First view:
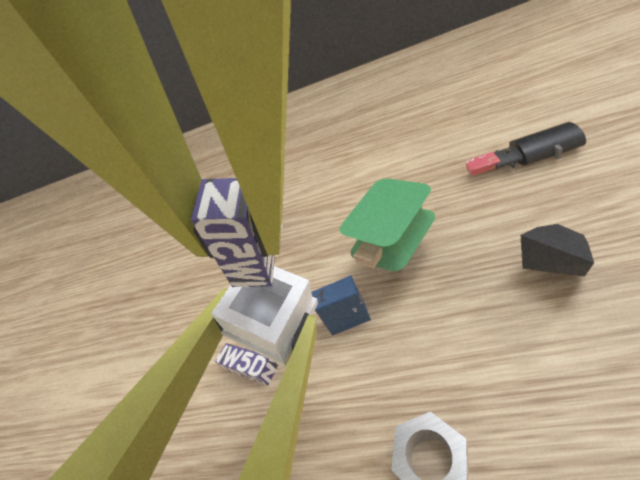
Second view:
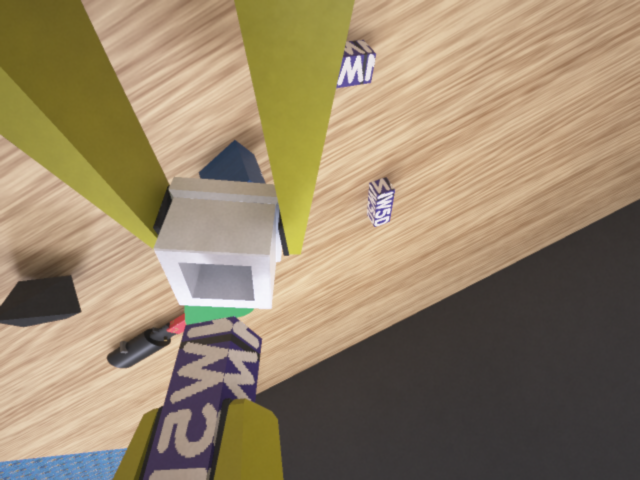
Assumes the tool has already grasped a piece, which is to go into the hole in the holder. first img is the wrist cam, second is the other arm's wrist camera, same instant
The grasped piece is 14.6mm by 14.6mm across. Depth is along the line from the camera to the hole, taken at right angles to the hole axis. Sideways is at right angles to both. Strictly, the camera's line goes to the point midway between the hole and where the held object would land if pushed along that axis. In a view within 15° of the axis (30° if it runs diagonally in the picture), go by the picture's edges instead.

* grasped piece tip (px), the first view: (254, 269)
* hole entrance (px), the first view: (261, 296)
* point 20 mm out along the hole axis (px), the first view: (249, 272)
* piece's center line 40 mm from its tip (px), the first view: (223, 198)
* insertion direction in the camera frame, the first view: [0.03, 0.55, 0.83]
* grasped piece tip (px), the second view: (225, 331)
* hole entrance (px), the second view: (219, 283)
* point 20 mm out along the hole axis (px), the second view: (203, 354)
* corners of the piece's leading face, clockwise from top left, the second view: (185, 324), (234, 315), (262, 337), (217, 345)
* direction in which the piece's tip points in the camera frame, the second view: [-0.01, -0.77, 0.63]
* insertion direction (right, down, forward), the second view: [-0.01, -0.77, 0.63]
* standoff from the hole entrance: 12.0 mm
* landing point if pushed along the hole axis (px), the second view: (232, 292)
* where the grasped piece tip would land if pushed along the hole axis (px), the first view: (260, 283)

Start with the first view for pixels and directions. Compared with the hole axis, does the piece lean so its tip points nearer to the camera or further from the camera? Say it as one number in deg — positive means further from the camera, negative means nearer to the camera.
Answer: 0

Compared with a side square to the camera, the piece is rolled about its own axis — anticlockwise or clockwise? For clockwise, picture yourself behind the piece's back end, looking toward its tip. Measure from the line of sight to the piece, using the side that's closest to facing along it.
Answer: clockwise

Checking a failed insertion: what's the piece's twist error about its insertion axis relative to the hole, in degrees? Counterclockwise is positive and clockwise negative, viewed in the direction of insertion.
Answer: 26°

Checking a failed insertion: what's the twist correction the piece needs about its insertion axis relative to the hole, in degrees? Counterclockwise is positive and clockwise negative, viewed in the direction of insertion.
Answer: -26°

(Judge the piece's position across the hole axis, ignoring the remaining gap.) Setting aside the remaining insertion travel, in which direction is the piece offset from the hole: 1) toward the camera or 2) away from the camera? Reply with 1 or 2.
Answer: 2

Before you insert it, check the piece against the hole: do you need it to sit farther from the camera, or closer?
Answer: Closer
